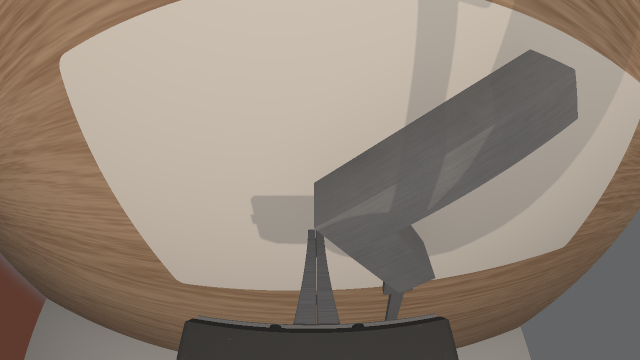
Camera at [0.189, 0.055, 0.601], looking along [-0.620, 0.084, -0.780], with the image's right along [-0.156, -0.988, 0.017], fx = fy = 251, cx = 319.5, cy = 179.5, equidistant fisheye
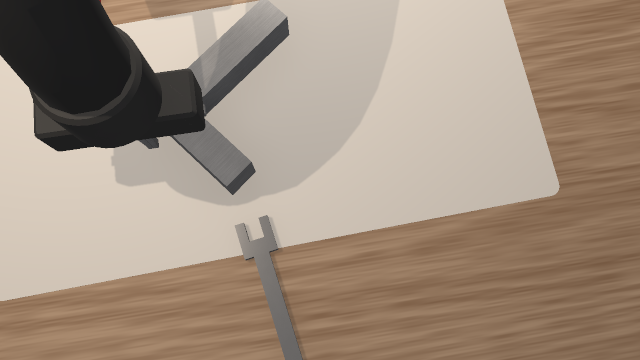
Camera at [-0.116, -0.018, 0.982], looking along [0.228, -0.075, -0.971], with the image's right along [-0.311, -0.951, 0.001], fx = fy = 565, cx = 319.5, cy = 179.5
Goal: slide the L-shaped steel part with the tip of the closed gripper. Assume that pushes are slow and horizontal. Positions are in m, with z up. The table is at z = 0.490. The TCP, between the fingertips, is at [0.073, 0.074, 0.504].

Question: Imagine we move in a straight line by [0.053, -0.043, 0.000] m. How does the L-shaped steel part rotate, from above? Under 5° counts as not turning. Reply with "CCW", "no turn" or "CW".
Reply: CW

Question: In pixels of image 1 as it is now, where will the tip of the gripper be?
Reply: [389, 148]

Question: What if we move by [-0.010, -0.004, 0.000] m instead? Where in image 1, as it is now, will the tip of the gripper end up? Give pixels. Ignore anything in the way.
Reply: [325, 241]

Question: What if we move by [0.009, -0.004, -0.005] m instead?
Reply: [320, 215]
